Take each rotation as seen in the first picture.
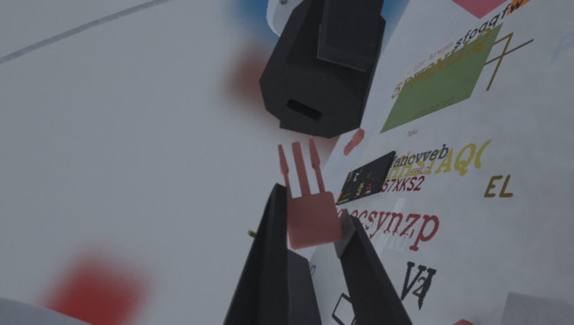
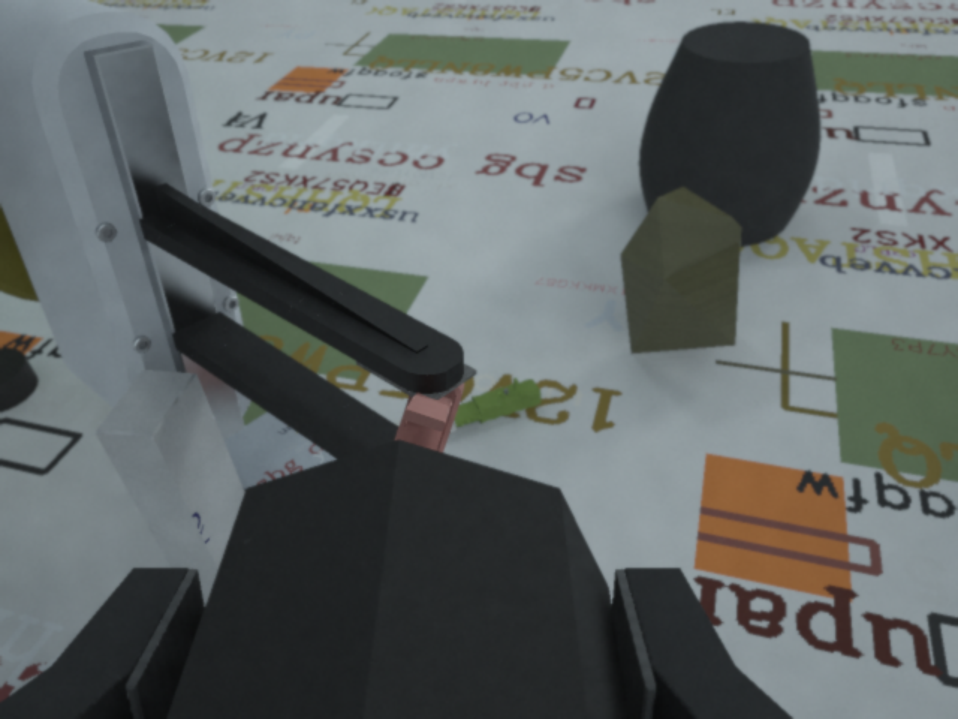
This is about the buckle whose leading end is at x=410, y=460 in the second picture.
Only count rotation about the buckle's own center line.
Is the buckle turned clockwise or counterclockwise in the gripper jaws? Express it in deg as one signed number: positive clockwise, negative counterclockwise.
-18
